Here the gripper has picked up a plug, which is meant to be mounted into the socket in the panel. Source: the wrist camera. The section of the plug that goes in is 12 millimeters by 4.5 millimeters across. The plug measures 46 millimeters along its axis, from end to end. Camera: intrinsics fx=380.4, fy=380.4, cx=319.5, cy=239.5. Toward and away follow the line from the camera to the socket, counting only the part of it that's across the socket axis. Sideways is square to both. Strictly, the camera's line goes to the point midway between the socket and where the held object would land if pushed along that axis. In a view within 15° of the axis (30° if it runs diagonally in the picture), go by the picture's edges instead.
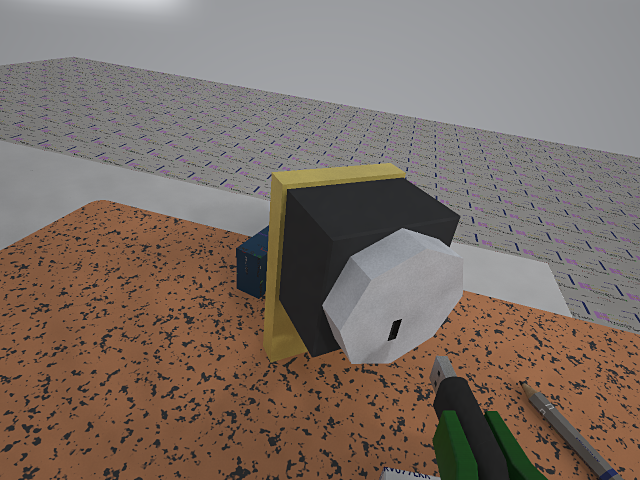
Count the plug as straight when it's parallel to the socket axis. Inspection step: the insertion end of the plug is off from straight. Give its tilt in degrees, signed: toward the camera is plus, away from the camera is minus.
-18.8°
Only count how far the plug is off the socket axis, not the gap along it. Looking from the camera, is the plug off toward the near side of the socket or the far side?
Near side
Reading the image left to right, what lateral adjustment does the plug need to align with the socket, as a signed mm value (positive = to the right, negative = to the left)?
-4 mm
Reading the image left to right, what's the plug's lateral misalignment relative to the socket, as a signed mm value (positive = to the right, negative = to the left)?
+4 mm
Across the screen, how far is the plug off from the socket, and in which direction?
4 mm to the right
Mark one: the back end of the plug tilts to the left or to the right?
left
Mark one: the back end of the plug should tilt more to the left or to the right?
right
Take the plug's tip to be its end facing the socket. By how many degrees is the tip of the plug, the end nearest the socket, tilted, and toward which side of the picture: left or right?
14.9° to the right
